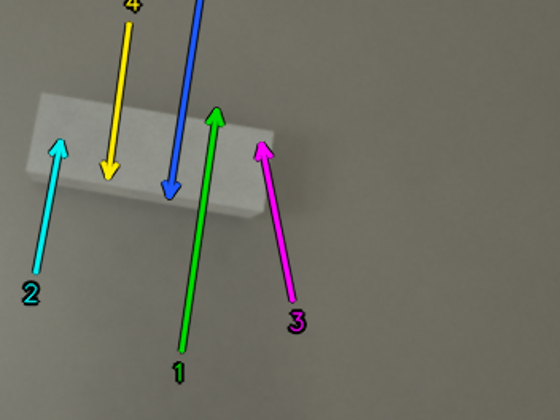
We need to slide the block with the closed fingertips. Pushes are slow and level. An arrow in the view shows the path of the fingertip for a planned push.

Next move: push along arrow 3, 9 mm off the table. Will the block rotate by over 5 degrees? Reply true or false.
true
